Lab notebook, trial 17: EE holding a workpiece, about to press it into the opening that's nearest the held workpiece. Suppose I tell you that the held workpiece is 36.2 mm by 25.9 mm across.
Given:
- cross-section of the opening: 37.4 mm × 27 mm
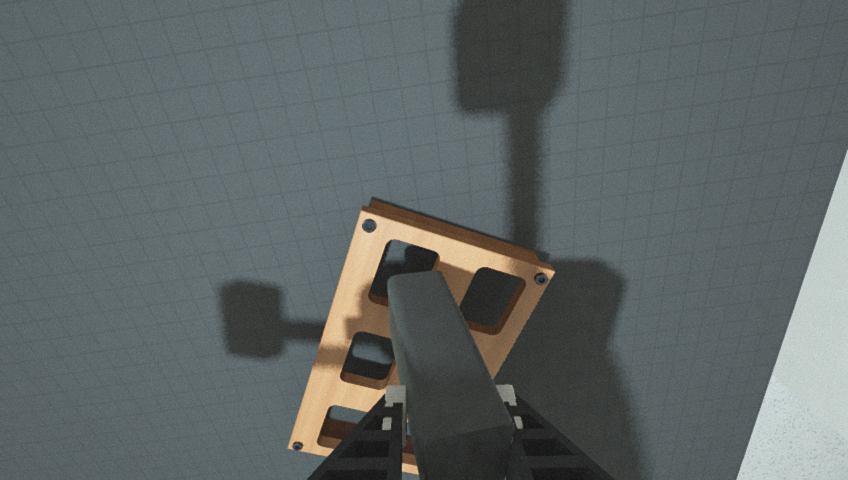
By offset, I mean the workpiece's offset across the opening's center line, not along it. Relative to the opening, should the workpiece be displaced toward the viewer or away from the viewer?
Toward the viewer
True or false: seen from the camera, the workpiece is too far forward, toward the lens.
False
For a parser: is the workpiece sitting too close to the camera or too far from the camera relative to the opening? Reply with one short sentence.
It is too far from the camera.
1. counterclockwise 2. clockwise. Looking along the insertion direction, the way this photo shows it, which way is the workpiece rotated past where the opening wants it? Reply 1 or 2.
1
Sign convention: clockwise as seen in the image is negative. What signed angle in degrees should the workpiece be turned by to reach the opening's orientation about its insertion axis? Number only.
-20
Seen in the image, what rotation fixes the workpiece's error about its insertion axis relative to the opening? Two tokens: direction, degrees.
clockwise 20
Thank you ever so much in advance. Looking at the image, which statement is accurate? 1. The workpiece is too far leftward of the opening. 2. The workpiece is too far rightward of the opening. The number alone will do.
2
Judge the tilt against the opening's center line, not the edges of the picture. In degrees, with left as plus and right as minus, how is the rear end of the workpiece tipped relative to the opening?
-11°
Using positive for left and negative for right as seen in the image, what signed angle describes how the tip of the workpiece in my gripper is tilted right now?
11°
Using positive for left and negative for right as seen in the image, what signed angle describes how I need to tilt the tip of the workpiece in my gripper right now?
-11°
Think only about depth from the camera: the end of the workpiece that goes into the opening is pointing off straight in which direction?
Toward the camera
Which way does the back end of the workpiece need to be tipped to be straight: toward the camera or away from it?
The back end needs to be tipped toward the camera.
